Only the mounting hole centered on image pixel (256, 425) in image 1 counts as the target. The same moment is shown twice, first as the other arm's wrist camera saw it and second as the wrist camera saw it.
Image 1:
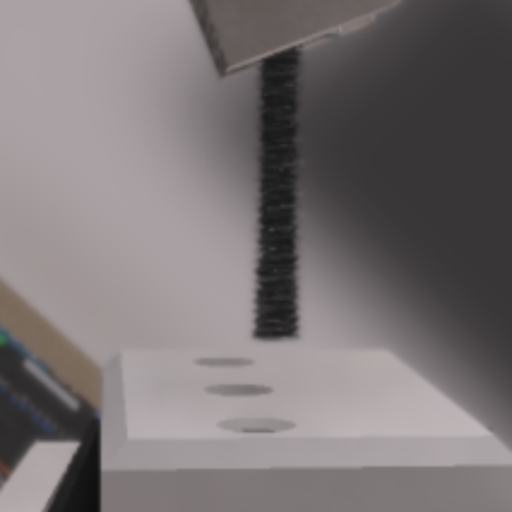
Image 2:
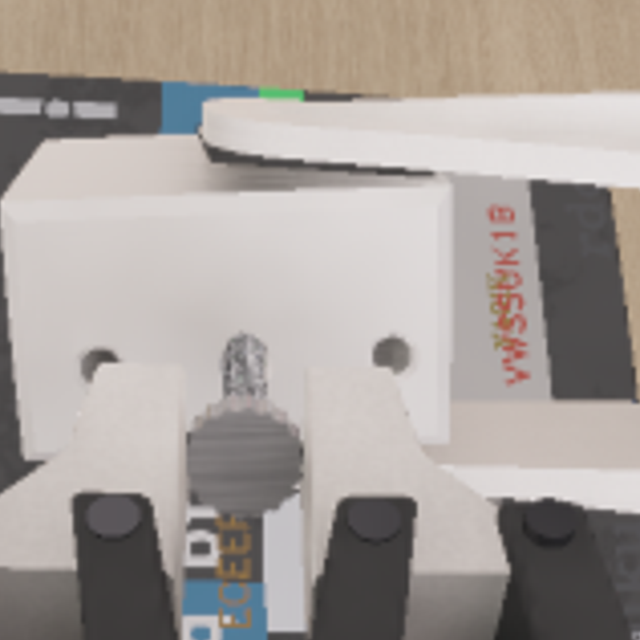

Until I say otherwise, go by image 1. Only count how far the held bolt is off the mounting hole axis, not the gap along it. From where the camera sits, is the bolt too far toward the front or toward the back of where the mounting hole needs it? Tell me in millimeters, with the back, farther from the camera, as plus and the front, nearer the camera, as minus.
+18.8 mm
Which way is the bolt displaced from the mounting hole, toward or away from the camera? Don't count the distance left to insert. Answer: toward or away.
away
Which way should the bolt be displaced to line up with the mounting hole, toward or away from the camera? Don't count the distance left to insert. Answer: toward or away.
toward
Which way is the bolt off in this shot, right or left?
It's off to the right.
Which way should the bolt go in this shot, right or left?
It should go left.
